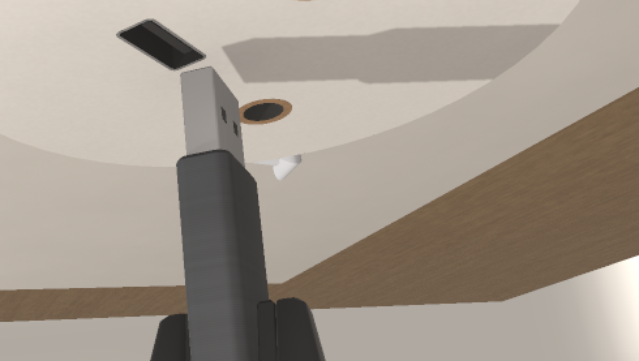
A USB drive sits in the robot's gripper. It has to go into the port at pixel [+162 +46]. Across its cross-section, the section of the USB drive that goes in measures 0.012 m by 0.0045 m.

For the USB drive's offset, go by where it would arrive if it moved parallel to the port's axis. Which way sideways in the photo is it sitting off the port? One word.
right
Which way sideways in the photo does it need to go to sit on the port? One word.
left
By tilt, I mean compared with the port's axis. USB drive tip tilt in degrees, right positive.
2
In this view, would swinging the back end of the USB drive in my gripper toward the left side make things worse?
Yes
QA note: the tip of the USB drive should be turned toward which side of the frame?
Left
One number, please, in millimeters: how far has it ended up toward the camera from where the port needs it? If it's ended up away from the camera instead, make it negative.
-6 mm
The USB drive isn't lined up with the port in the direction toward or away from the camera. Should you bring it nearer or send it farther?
Nearer
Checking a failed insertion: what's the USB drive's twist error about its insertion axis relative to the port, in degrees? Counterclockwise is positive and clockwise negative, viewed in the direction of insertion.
-13°
